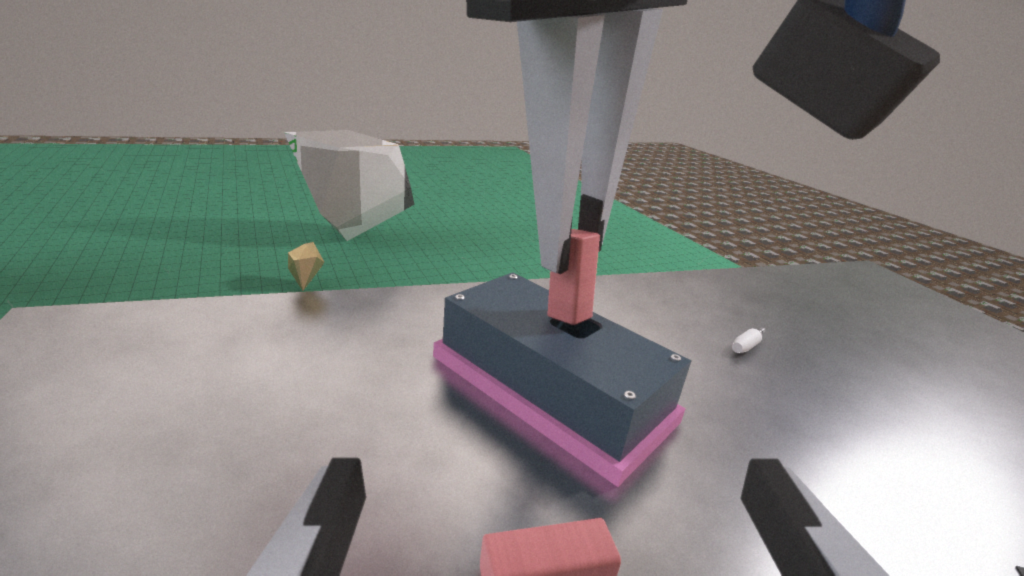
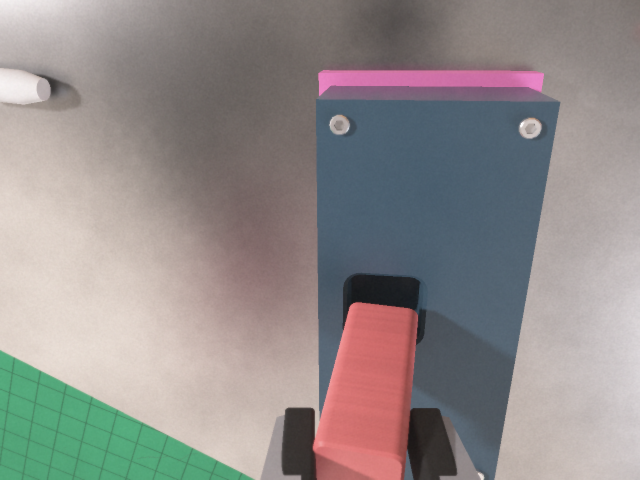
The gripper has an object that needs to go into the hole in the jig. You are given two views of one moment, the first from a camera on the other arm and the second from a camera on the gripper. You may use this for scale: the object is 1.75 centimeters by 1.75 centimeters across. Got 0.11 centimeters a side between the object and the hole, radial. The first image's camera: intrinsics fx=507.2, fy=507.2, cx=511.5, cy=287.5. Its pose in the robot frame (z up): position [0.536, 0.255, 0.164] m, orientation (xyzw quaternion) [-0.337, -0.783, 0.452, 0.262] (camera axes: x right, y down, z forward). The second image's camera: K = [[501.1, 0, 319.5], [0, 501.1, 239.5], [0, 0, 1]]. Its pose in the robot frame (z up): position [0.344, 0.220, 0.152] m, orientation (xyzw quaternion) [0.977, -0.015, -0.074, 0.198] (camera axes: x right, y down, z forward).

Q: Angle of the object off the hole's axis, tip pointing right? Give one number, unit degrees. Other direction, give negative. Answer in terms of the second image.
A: 5
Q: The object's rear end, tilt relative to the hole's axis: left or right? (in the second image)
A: left
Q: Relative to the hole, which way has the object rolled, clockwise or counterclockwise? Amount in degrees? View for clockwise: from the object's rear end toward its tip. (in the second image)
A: 1° clockwise
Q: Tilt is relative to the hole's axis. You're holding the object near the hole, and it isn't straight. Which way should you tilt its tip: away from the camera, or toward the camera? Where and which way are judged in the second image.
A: away
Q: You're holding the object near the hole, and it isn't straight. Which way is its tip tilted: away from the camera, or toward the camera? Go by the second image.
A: toward
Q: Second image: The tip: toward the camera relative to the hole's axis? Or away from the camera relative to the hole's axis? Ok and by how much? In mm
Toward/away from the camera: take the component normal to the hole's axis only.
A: 4.5 mm away
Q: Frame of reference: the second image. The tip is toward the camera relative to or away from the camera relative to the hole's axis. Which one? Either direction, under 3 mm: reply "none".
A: away
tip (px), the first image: (569, 316)
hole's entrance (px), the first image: (576, 323)
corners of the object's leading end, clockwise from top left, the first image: (547, 316), (566, 308), (592, 317), (573, 325)
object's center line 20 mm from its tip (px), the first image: (572, 278)
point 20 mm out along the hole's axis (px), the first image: (582, 288)
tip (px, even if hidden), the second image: (382, 329)
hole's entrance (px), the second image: (384, 311)
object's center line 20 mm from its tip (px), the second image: (372, 388)
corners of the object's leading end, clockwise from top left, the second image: (352, 301), (416, 309), (411, 356), (351, 347)
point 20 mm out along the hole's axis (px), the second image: (382, 356)
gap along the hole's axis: 2.0 mm
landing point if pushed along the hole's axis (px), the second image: (382, 325)
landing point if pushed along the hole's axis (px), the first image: (569, 320)
